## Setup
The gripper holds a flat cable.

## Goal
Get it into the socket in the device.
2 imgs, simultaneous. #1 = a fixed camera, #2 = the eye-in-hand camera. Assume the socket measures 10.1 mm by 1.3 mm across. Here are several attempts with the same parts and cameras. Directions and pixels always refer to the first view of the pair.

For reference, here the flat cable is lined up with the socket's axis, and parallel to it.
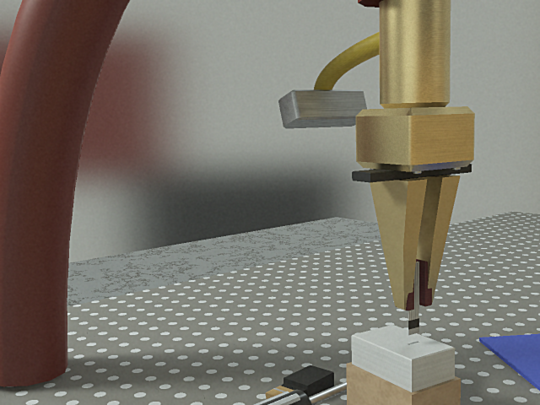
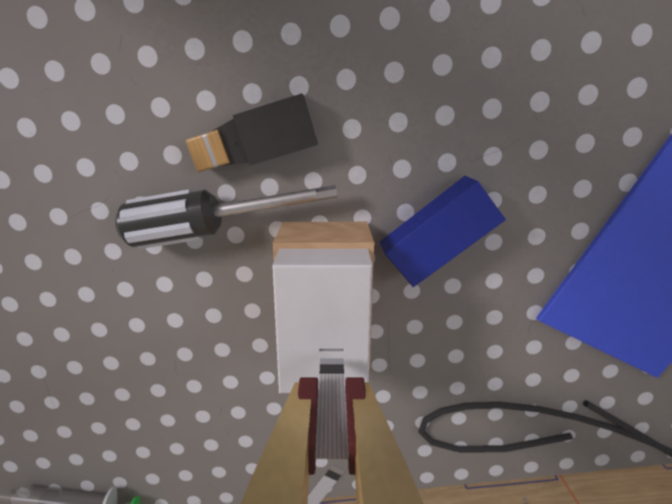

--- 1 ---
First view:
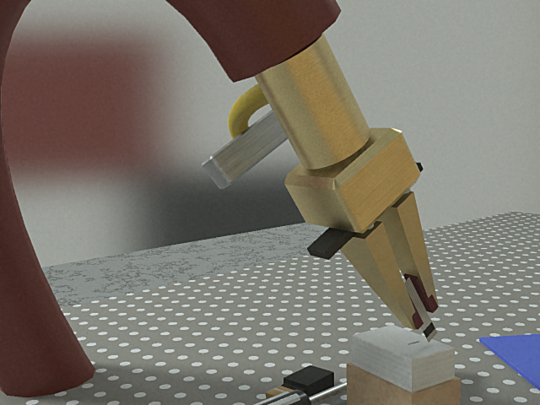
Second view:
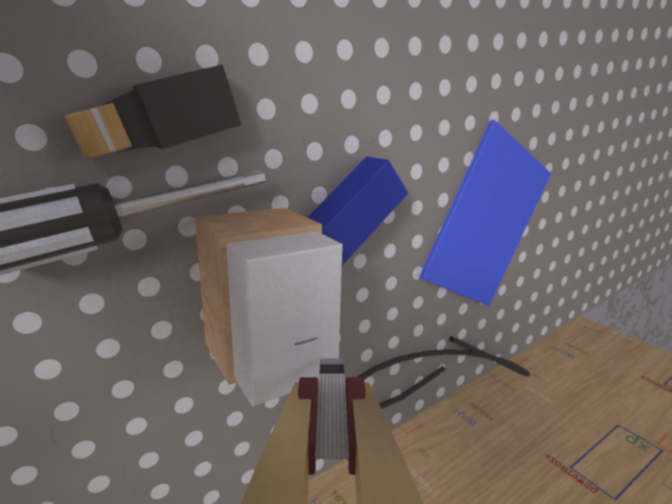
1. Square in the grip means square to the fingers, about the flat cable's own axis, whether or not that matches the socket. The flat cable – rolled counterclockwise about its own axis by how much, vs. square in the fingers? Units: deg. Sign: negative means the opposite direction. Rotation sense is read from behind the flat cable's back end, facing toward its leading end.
0.0

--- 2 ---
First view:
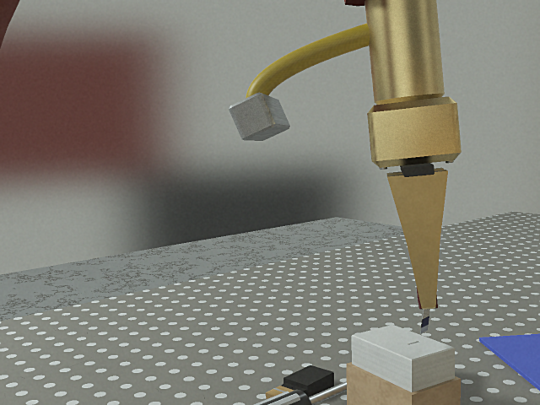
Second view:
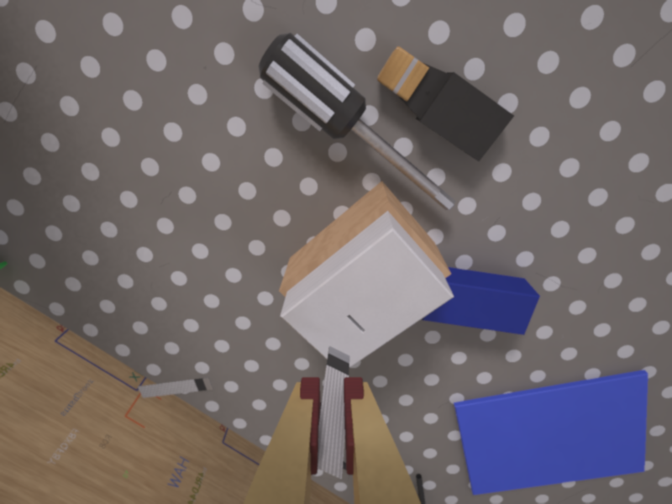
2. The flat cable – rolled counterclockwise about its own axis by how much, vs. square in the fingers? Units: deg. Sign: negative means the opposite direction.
-30.3

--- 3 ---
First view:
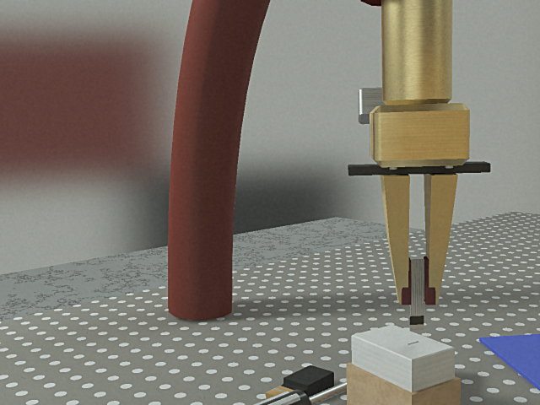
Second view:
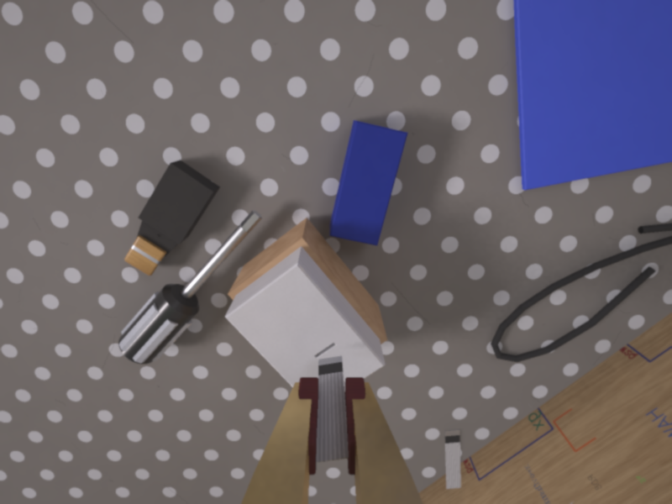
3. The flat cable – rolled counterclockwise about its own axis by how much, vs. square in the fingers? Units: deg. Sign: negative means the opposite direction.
10.1

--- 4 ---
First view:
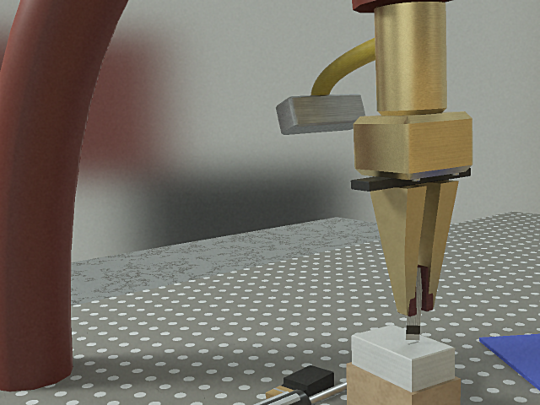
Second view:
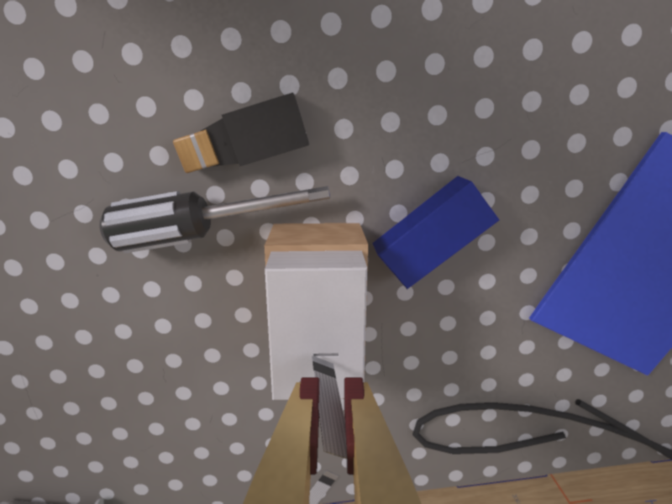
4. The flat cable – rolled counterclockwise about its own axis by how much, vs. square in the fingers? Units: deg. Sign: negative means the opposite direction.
-27.2
